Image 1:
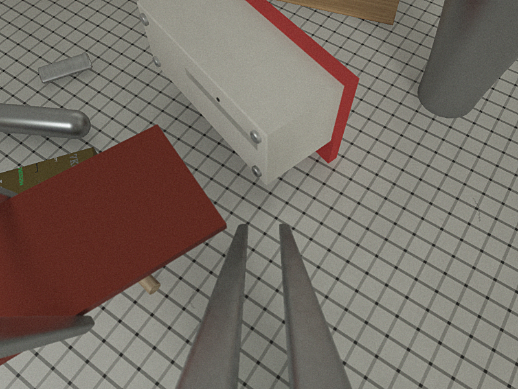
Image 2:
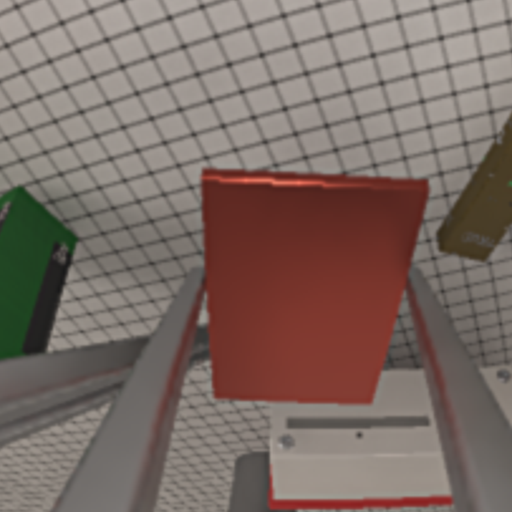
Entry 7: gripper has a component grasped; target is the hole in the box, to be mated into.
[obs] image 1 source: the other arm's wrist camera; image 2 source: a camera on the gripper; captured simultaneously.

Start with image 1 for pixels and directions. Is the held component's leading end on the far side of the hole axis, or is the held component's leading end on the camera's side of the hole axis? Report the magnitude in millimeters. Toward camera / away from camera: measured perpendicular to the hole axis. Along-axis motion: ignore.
camera's side, 17.8 mm
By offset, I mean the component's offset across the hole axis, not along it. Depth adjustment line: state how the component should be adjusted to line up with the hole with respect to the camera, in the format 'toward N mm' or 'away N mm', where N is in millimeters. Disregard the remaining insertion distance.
away 17.8 mm
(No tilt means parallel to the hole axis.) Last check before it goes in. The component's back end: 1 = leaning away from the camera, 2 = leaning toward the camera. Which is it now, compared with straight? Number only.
1
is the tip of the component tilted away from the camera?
no
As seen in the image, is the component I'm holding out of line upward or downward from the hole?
downward
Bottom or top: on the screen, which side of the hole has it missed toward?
bottom
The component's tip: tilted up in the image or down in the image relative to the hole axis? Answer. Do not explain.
down
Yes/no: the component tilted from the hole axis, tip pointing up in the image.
no
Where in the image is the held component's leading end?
[190, 173]
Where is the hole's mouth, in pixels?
[219, 107]
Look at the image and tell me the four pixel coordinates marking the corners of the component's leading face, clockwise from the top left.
[157, 123], [226, 223], [227, 227], [159, 129]
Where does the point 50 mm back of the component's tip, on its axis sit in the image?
[58, 246]
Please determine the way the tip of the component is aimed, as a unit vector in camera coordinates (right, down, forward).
[0.83, -0.49, 0.26]
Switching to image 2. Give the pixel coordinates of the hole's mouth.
[358, 422]
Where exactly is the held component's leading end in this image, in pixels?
[292, 398]
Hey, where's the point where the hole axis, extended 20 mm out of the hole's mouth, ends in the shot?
[362, 393]
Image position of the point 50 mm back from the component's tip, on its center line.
[303, 299]
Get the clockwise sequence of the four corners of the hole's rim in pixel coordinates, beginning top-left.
[286, 418], [428, 415], [430, 426], [286, 429]
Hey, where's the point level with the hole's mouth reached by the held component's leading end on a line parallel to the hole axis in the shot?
[294, 439]
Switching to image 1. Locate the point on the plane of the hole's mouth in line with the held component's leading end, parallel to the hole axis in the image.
[252, 133]
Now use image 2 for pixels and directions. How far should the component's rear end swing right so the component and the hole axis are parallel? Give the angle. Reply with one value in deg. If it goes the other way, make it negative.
-4.1
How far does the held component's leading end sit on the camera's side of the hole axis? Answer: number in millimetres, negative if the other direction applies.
7.8
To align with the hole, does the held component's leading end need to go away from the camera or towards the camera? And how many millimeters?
away, 7.8 mm
